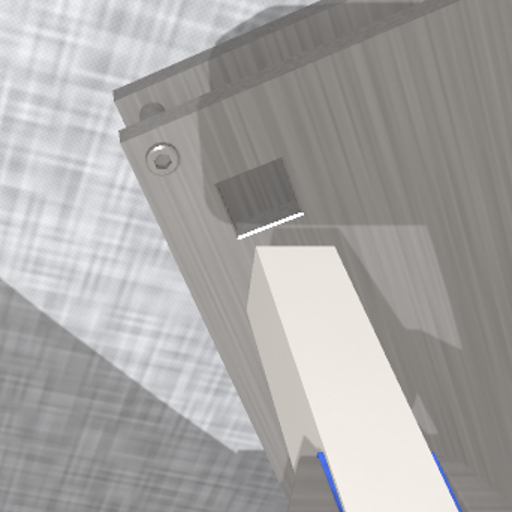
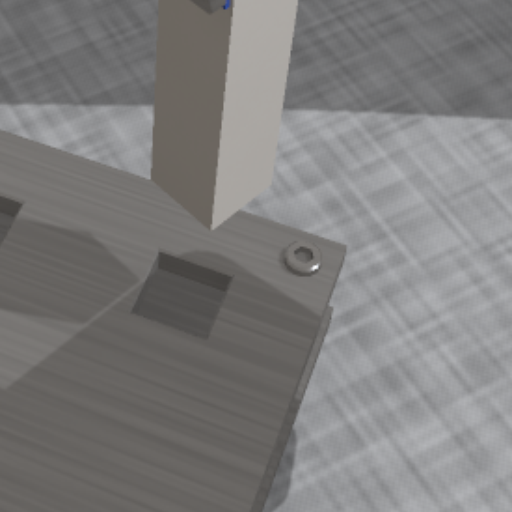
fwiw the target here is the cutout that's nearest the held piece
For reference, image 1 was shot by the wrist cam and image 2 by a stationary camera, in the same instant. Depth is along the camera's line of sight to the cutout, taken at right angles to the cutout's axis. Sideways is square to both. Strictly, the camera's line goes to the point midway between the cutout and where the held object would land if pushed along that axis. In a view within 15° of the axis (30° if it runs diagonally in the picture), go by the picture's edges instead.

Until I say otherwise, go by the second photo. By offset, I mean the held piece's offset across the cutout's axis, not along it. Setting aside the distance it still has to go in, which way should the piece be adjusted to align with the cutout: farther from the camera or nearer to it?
Farther
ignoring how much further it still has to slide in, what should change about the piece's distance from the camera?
make it farther
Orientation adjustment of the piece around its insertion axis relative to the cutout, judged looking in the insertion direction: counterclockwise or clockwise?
counterclockwise
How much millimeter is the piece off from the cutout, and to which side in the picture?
3 mm to the right
